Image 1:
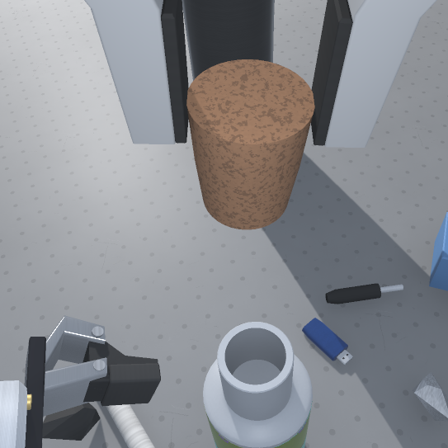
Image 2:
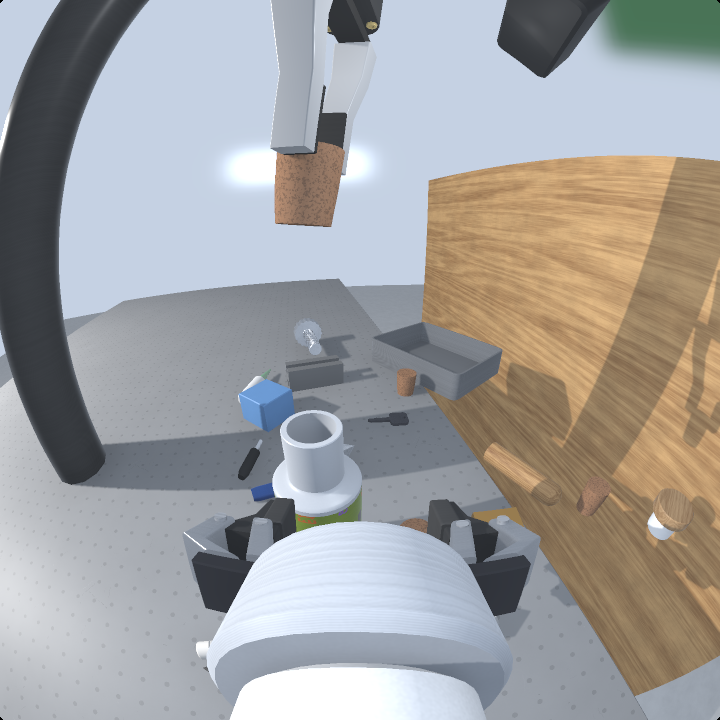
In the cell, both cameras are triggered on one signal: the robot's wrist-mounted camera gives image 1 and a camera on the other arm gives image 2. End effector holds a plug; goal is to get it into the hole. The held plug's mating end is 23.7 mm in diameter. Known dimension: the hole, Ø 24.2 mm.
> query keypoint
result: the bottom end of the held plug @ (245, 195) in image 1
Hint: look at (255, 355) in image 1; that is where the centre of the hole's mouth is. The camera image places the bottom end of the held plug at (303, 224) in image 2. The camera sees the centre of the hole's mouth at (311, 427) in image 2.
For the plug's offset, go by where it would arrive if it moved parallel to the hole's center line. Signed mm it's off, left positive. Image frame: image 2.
-1.5 mm
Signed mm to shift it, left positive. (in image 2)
1.5 mm
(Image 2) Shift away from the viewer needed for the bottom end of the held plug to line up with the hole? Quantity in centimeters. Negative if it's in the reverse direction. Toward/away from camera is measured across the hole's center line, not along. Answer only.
0.06
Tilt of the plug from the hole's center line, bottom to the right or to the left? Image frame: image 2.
Left
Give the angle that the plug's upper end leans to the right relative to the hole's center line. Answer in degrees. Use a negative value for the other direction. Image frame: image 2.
6
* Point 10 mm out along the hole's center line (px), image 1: (254, 343)
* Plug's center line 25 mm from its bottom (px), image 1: (249, 115)
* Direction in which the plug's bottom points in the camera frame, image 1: [-0.04, 0.57, 0.82]
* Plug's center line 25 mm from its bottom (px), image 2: (309, 160)
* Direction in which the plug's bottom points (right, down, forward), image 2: [-0.10, 0.92, 0.37]
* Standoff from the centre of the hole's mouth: 9.08 cm
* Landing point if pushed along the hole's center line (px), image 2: (314, 427)
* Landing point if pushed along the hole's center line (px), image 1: (255, 358)
